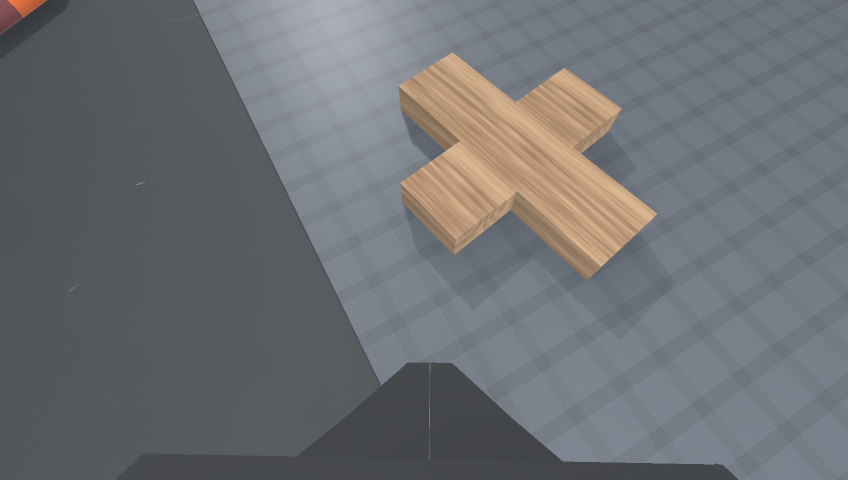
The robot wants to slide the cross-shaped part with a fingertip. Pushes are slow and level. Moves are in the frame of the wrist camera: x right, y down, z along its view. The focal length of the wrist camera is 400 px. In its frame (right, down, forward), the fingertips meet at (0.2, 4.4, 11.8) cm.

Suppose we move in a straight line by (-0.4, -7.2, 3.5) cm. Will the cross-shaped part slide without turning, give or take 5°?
No.

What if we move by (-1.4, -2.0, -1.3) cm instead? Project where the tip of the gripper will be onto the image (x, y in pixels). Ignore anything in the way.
(377, 331)
